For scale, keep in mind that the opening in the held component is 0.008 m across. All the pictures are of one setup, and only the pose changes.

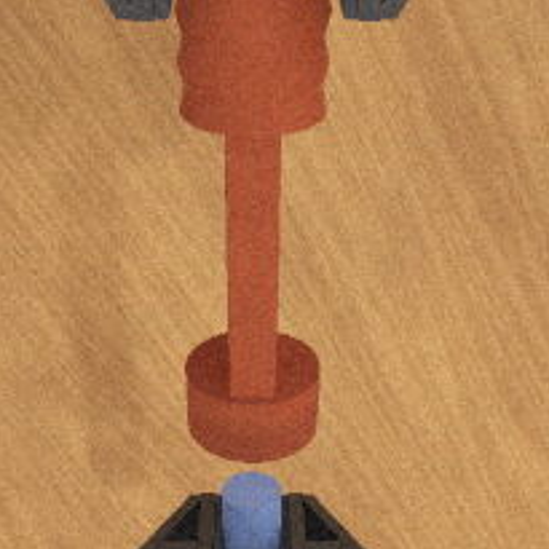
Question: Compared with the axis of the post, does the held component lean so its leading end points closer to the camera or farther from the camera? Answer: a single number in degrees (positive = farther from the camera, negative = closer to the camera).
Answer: 0
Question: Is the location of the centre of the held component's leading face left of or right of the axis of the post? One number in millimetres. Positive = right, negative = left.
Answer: 0
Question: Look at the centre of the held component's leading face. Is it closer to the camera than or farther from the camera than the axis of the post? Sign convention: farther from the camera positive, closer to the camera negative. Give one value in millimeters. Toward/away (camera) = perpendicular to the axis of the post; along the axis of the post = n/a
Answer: 0
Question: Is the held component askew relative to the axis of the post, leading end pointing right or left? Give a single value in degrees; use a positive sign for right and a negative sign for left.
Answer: 0
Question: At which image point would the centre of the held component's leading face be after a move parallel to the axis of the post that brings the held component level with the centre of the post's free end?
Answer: (252, 490)

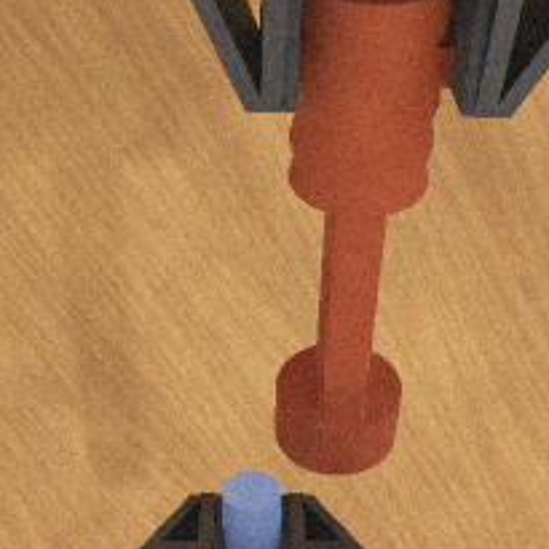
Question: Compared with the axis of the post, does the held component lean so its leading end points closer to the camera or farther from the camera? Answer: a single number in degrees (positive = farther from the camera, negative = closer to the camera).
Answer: 9
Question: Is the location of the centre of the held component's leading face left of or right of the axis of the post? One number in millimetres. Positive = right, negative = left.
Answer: 10
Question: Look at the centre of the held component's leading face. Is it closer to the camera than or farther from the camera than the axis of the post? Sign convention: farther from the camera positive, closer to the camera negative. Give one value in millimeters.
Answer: 7
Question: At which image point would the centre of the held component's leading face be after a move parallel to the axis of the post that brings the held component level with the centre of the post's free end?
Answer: (333, 456)

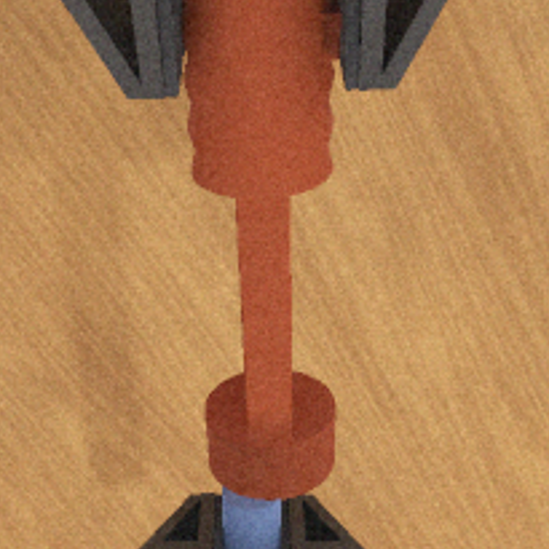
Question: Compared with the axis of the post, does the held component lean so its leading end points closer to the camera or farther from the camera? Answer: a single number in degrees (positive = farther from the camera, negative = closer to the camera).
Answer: 1
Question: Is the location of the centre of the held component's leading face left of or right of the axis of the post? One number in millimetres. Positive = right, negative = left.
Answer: 2
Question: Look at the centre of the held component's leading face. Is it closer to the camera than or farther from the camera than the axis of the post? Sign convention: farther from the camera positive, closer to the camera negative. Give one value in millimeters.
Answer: 0
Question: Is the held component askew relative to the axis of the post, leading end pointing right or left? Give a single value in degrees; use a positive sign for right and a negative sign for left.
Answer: 2
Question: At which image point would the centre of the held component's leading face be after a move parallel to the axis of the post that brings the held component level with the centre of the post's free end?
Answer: (271, 490)

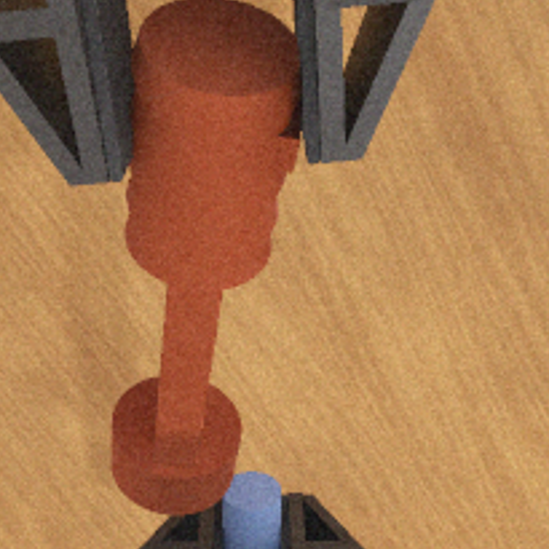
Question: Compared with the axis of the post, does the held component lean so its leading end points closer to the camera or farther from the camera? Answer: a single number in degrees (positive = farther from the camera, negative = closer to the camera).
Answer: 15
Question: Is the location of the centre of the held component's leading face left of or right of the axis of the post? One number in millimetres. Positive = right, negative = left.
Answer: -10
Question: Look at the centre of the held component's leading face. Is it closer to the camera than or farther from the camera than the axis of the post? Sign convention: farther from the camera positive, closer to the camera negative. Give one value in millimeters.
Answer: 2
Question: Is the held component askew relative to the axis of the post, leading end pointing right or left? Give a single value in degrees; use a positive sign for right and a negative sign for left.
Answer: -7
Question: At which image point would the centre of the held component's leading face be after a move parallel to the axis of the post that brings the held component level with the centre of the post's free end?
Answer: (174, 483)

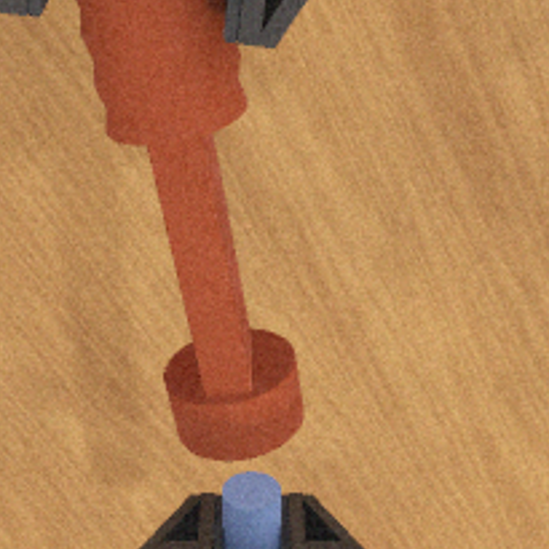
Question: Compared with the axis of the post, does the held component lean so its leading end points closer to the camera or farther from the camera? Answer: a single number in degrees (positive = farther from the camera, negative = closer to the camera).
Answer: 0
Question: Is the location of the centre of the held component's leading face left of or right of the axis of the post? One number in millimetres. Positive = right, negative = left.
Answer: -1
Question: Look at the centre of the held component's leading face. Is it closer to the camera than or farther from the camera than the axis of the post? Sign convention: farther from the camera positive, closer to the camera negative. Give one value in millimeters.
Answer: 1
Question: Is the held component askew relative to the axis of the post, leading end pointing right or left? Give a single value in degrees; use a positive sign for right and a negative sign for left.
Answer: 9
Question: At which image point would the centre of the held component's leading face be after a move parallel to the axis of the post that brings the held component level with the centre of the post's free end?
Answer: (241, 484)

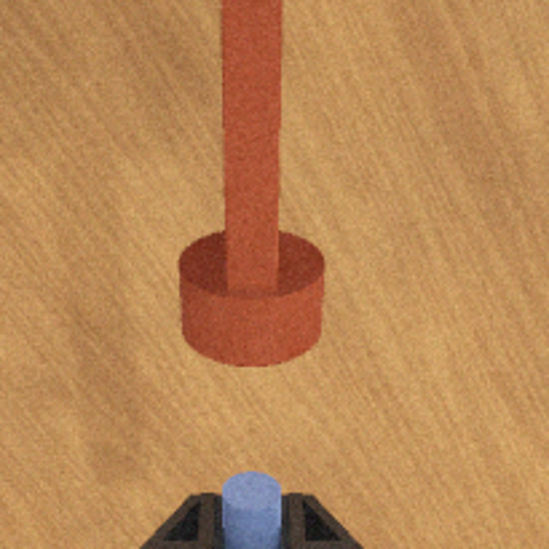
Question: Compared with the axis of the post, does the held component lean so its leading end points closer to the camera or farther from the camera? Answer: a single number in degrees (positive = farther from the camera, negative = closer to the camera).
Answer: 0
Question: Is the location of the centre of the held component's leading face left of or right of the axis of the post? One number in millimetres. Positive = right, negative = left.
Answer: 0
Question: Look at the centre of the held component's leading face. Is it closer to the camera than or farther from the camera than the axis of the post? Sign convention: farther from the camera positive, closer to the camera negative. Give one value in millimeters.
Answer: 0
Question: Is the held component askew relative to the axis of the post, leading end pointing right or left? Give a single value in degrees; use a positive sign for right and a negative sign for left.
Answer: 0
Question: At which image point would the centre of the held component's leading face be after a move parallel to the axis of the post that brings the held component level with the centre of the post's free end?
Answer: (251, 490)

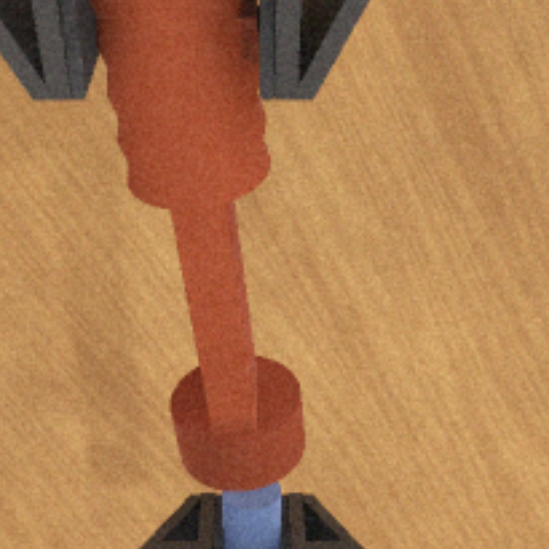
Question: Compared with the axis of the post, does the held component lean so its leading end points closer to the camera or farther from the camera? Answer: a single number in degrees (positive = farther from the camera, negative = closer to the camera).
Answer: 6
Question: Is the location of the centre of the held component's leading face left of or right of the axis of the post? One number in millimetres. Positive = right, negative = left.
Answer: -1
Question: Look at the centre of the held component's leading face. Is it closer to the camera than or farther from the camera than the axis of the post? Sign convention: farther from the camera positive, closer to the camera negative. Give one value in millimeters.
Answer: 1
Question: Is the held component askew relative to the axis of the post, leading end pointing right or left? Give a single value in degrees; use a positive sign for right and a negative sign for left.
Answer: 6
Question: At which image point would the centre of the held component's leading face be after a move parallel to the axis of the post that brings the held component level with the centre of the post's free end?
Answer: (243, 485)

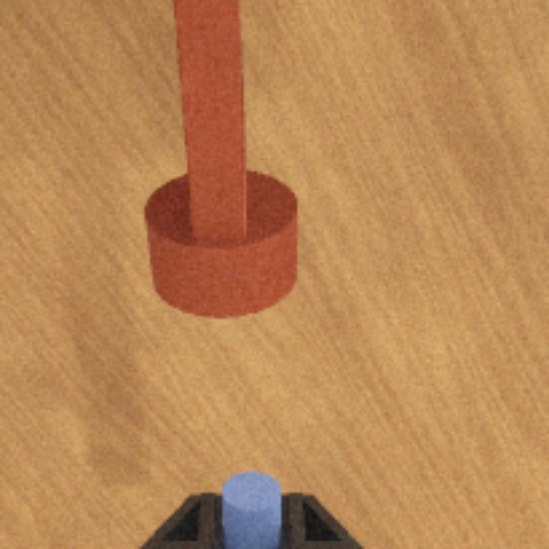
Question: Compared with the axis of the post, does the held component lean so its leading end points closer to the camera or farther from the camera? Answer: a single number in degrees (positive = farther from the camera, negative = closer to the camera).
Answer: 4
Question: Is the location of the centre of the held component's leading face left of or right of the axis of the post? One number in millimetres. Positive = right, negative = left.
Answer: -3
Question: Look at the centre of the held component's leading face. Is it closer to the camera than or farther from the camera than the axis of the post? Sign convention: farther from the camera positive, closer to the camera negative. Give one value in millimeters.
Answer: 0
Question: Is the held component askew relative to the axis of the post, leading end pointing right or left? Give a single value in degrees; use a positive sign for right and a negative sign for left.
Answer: 2
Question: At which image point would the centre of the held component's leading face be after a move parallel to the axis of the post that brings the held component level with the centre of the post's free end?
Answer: (229, 489)
